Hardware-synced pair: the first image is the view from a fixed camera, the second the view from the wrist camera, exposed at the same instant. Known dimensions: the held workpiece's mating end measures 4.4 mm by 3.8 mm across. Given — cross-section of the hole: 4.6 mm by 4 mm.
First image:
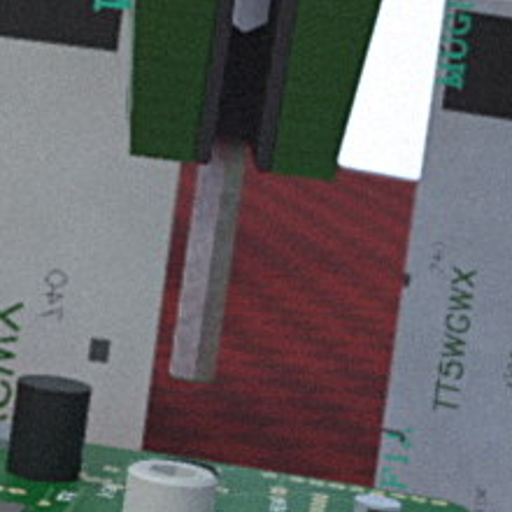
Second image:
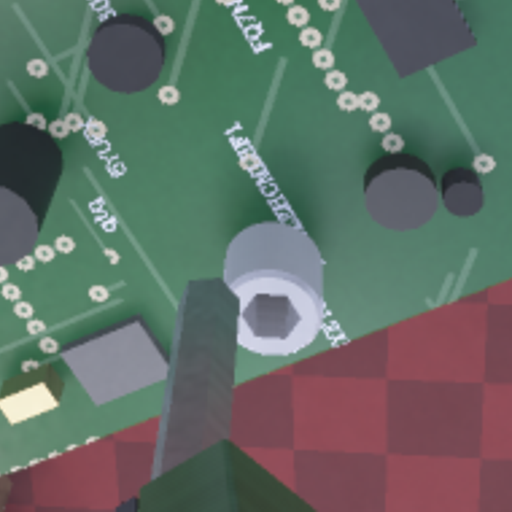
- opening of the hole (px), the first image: (173, 470)
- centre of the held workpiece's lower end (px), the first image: (191, 378)
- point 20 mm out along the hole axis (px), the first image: (204, 244)
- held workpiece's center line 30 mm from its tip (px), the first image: (239, 49)
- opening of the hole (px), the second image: (271, 316)
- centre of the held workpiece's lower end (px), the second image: (209, 299)
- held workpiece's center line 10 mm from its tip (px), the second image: (196, 411)
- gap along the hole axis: 7 mm
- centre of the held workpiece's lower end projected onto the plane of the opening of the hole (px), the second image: (217, 238)
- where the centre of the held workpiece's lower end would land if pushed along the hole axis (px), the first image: (180, 451)

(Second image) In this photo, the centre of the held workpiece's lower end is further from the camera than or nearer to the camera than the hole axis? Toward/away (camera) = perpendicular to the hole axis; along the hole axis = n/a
nearer

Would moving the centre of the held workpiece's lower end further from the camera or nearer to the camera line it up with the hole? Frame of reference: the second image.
further

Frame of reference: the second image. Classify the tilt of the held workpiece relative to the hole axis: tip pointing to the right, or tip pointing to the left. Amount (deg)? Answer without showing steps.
left, 0.4 degrees

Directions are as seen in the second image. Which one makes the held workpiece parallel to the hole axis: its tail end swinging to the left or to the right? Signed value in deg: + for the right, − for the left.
-0.4

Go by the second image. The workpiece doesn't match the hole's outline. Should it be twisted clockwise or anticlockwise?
clockwise

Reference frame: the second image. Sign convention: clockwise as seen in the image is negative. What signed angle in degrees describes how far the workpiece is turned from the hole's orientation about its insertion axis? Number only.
10.2
